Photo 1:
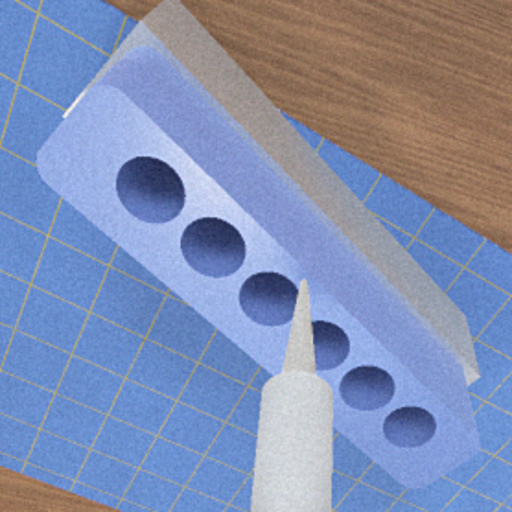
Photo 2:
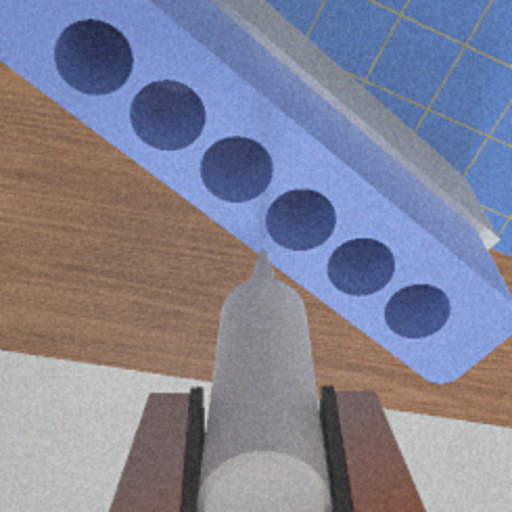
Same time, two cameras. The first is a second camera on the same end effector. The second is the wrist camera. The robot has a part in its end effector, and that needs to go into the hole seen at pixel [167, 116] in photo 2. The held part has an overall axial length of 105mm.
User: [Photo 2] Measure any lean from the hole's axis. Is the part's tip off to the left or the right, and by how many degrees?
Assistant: The right, 2°
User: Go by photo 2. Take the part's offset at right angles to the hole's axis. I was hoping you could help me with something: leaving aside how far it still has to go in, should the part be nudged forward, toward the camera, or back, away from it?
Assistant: forward
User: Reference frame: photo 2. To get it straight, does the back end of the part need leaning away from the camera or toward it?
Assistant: Away from the camera
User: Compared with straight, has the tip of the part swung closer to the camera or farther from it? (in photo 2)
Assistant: farther
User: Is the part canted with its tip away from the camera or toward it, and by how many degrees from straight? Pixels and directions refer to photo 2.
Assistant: Tip away from the camera, 13°
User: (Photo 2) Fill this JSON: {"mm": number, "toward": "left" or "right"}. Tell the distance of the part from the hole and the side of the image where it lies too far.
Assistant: {"mm": 24.5, "toward": "right"}
